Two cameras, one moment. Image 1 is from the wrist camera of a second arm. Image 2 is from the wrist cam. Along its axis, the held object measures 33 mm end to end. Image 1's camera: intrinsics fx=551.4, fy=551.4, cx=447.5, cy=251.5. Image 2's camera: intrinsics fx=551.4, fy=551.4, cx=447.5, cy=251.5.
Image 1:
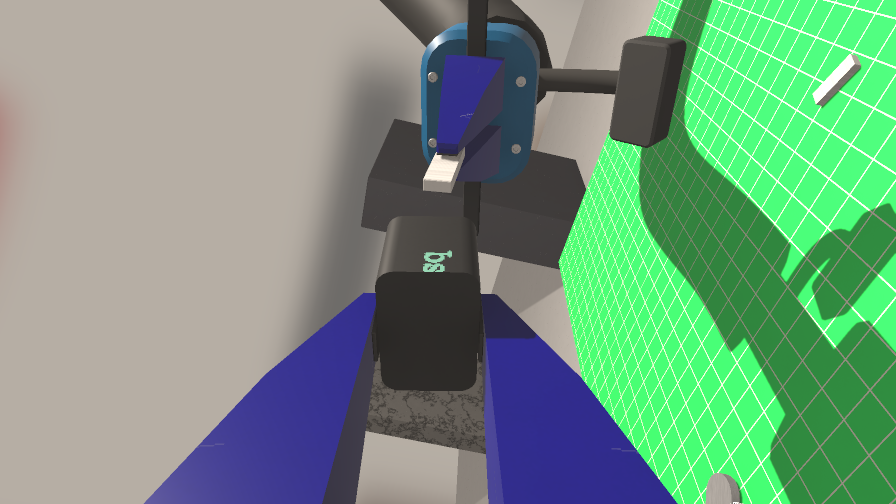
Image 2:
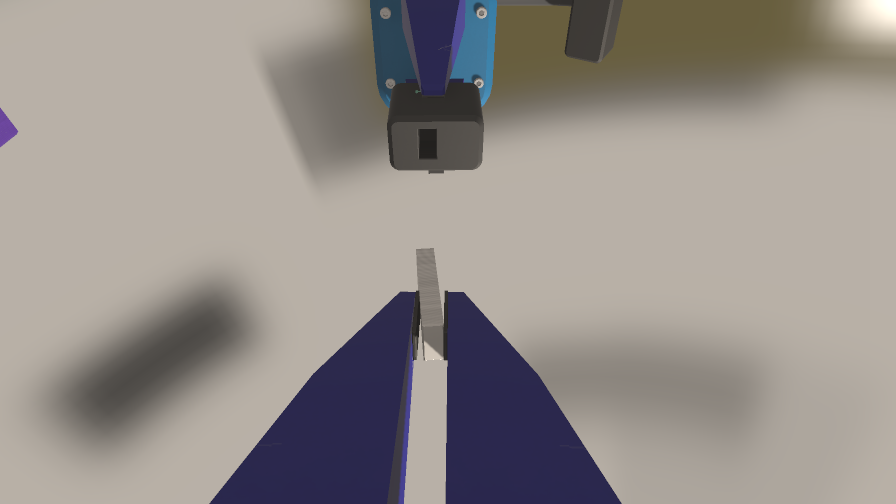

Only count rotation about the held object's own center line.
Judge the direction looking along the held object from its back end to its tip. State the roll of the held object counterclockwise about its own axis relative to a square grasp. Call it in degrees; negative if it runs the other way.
1
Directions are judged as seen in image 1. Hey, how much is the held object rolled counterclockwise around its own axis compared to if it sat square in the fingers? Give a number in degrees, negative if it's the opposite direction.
-1
